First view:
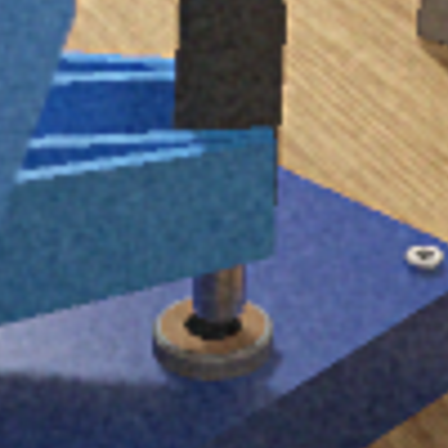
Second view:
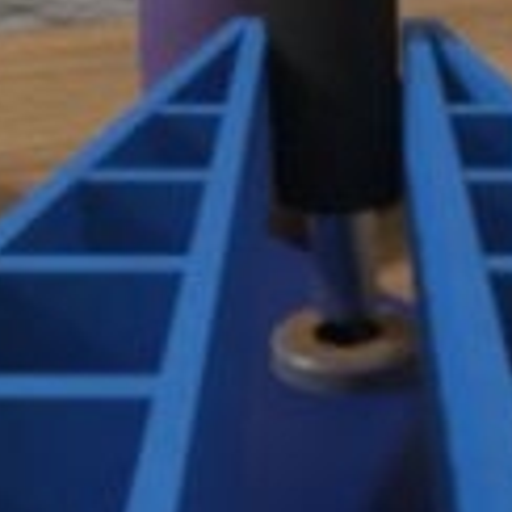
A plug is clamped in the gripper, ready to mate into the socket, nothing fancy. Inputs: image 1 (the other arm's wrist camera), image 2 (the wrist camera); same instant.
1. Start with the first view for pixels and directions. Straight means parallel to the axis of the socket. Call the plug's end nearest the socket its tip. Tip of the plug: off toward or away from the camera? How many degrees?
Toward, 2°
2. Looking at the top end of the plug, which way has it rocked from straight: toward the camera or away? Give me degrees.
Away from the camera, 2°
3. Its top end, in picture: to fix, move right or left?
left
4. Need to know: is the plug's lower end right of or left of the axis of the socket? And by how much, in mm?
right, 0.5 mm
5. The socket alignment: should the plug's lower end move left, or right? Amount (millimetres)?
left, 0.5 mm
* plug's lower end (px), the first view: [218, 314]
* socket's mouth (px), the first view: [213, 324]
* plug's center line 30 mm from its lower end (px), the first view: [230, 54]
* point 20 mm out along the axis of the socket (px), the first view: [215, 157]
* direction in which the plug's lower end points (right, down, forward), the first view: [-0.08, 0.92, 0.38]
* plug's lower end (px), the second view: [347, 316]
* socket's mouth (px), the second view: [347, 332]
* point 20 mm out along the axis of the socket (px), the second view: [341, 105]
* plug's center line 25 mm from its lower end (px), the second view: [331, 26]
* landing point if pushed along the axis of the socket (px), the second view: [347, 329]
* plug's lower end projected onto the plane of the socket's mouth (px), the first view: [218, 324]
